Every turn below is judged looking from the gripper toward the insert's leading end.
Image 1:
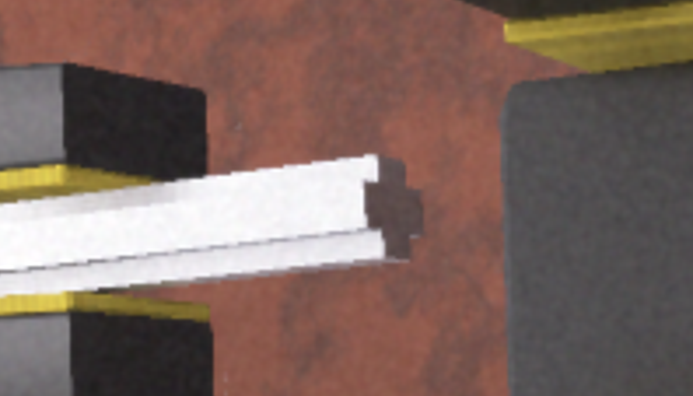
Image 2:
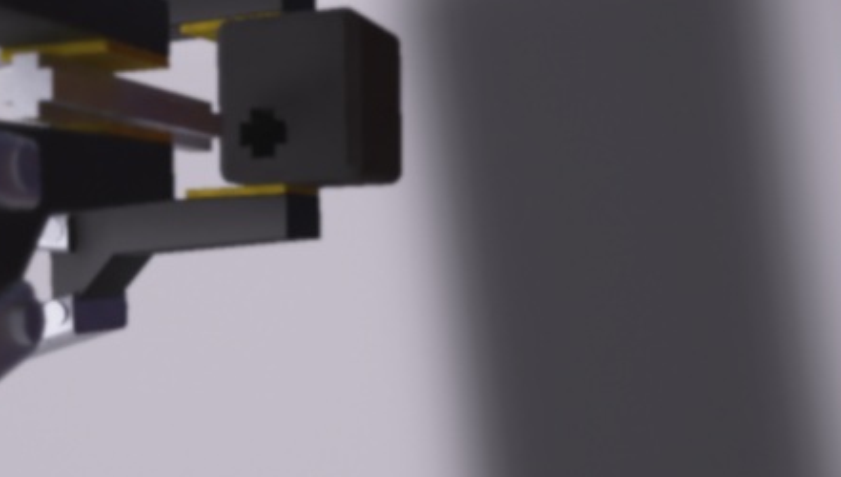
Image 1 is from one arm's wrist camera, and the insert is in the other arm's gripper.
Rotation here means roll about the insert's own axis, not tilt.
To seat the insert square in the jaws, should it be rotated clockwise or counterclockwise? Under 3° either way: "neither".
neither
